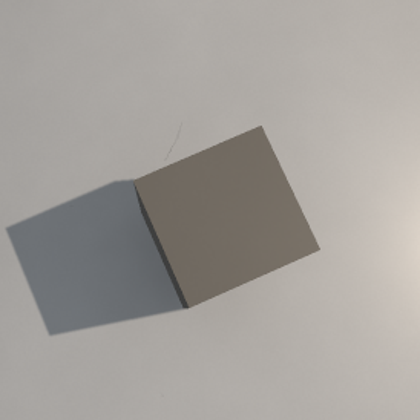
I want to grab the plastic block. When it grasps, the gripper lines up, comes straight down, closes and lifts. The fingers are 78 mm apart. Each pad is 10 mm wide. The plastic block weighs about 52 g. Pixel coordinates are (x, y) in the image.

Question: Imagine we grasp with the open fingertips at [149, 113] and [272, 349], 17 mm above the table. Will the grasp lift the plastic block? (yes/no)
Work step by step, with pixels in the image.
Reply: Way in: clear.
The fingers overlap it by 33 mm from their tips.
Width at the pads: 33 mm
Once gripped, the pads press on it head-on.
Weight: about 52 g
Center of mass: [217, 228], 1 mm horizontally from the middle of where it's gripped
The pads can hold that.
Answer: yes
